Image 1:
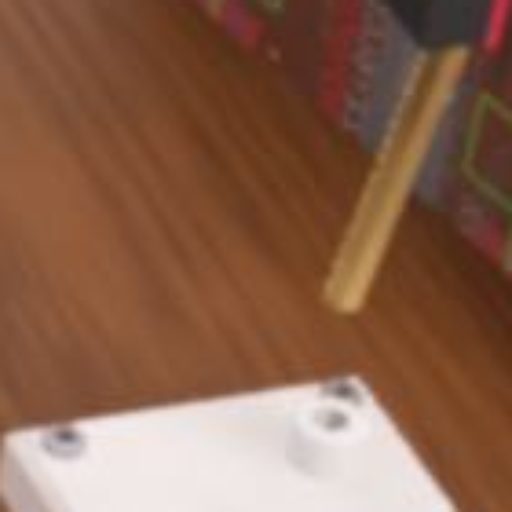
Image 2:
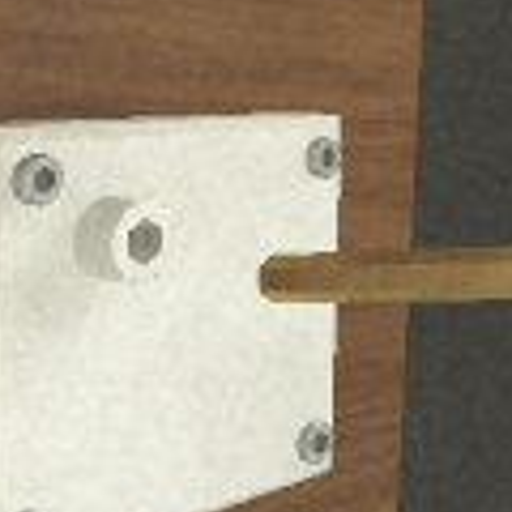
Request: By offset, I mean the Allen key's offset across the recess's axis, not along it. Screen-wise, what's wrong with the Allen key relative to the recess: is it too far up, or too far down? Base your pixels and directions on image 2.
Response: It's too far down on the screen.

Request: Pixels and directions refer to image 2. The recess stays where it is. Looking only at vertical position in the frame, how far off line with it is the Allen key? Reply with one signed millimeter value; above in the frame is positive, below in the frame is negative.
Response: -2 mm

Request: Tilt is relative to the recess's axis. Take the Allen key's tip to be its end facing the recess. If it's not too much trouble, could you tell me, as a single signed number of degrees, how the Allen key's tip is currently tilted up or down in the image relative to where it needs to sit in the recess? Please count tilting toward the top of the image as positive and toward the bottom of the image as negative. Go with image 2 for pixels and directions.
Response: -7.3°

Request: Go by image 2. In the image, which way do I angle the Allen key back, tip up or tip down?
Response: Tip up

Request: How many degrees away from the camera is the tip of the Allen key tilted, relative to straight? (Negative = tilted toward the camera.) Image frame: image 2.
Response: -5.3°

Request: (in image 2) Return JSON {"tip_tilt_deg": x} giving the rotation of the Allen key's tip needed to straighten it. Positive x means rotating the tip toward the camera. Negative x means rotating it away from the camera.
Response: {"tip_tilt_deg": -5.3}

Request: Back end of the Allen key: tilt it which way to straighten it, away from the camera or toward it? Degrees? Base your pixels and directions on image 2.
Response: Toward the camera, 5.3°
